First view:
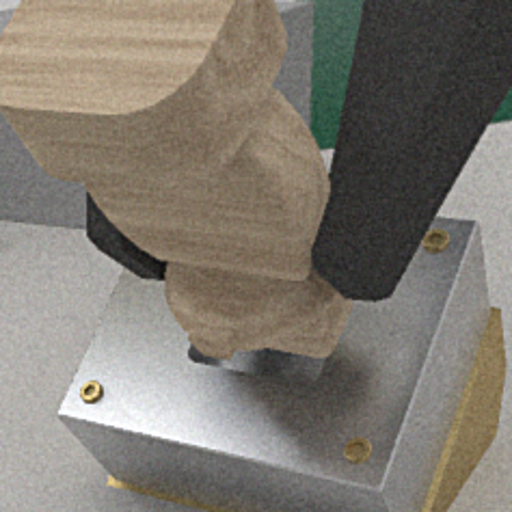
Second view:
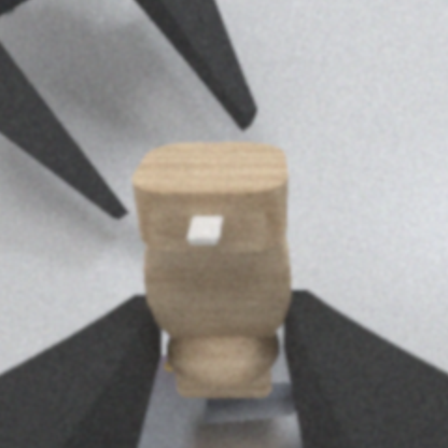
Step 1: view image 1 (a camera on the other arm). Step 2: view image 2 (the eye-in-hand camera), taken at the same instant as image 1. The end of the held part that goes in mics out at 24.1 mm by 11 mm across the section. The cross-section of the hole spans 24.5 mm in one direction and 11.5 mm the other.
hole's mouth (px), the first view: [259, 343]
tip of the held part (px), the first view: [277, 319]
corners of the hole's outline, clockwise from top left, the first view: [207, 304], [338, 326], [315, 385], [183, 360]
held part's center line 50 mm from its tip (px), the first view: [153, 89]
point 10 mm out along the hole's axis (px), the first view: [243, 311]
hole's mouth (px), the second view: [249, 401]
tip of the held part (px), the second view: [225, 381]
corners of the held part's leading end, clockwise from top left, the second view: [185, 366], [268, 366], [269, 397], [179, 397]
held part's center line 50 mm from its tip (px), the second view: [215, 213]
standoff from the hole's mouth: 8.7 mm
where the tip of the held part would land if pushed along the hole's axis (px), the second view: [228, 404]
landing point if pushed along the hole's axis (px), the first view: [290, 348]
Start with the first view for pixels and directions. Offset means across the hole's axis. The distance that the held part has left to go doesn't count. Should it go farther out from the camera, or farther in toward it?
Farther out from the camera, 3.6 mm.
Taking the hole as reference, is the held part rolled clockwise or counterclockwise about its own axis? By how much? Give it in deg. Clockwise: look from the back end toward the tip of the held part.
clockwise, 3 degrees
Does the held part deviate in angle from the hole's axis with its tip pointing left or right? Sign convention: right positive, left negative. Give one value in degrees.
3
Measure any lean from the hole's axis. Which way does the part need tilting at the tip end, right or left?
Left
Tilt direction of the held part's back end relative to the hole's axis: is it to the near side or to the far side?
far side
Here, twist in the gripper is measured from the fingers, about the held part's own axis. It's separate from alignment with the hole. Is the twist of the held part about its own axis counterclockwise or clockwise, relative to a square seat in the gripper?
clockwise
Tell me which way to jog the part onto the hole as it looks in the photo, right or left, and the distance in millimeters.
Left, 4.3 millimeters
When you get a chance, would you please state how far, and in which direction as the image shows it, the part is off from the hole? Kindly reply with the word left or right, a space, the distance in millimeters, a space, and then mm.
right 4.3 mm
